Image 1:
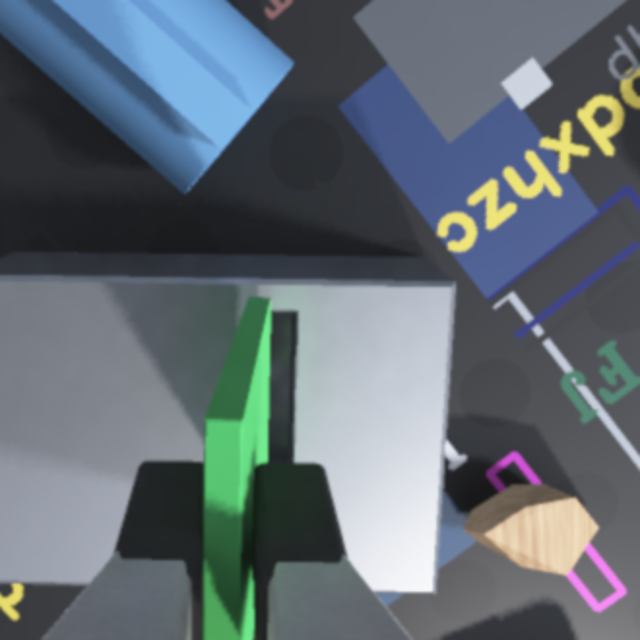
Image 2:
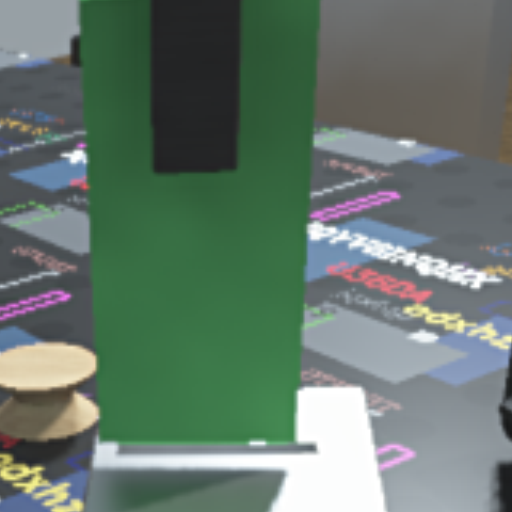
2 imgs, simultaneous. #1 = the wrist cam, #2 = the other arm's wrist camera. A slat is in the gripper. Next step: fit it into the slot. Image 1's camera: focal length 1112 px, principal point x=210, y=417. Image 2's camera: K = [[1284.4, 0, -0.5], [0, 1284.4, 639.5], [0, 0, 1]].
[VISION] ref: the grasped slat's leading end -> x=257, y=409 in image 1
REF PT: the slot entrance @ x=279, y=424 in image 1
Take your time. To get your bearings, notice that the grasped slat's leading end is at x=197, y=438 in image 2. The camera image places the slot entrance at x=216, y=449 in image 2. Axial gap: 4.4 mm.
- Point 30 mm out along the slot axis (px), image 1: x=282, y=474
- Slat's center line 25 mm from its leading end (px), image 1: x=250, y=448
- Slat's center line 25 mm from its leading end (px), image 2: x=197, y=325
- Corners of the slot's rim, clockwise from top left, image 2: x=118, y=444, x=317, y=442, x=318, y=454, x=116, y=455
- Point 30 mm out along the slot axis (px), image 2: x=218, y=311
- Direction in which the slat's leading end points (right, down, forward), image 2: [0.09, 0.79, 0.60]
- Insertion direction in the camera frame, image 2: [0.08, 0.82, 0.57]
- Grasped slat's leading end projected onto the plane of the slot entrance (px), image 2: x=197, y=458
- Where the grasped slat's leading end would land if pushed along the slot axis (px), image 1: x=257, y=403
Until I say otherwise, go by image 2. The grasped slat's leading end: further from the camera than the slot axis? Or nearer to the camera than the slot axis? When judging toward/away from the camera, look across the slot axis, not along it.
Nearer
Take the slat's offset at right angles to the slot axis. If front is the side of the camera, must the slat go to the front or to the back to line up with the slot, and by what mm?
To the back, 4 mm.
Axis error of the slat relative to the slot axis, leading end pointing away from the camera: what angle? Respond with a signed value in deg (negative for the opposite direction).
2.4
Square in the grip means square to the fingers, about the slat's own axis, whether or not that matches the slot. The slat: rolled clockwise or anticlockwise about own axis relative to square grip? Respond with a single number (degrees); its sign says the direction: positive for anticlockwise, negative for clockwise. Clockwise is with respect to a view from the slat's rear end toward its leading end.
0.0
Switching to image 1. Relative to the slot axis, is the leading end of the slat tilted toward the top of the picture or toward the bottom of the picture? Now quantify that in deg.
0.2° down
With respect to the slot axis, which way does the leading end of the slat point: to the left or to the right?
Right
